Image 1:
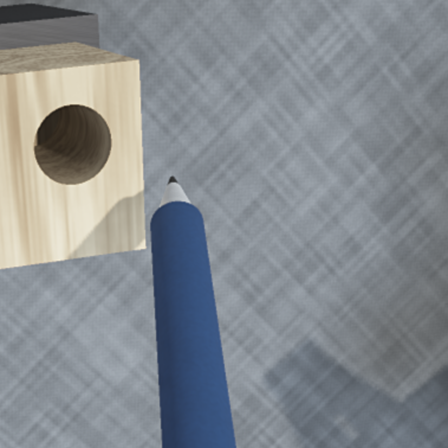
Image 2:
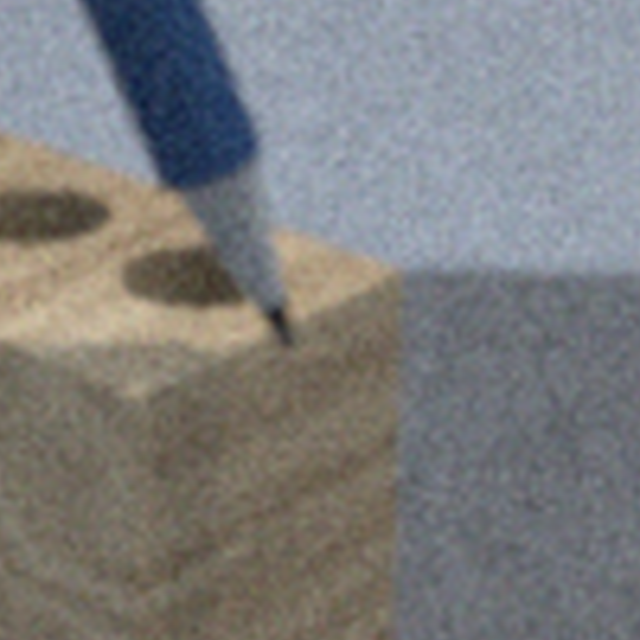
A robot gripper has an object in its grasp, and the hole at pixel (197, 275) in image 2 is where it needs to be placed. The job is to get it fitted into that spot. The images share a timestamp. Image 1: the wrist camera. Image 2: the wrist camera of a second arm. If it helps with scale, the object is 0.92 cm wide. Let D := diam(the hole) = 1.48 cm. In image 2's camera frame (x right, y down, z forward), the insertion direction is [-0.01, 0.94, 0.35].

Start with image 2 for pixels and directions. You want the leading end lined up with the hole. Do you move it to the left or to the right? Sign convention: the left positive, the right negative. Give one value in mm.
8.2

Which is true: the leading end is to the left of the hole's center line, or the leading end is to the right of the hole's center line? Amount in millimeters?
8.2 mm right

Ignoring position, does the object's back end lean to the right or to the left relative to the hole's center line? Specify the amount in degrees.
21.9 degrees left

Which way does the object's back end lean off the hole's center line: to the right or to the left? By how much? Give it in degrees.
21.9 degrees left

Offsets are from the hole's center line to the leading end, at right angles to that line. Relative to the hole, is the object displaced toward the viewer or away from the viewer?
Toward the viewer

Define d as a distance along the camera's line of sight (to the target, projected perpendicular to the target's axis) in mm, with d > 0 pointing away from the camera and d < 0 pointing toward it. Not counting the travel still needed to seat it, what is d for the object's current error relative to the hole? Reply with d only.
-18.4

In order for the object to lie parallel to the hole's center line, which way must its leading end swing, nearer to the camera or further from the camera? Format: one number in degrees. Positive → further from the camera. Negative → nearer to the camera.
1.2

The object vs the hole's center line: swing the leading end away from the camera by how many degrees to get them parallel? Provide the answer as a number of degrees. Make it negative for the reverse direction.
1.2
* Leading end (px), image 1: (172, 178)
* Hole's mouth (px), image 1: (72, 145)
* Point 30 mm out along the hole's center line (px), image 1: (120, 177)
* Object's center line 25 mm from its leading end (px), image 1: (178, 245)
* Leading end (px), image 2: (289, 346)
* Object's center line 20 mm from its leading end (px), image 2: (201, 141)
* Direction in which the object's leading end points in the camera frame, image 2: [0.36, 0.88, 0.32]
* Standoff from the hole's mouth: 1.6 mm
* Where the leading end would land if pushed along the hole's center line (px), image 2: (289, 362)
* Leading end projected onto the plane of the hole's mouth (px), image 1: (169, 176)
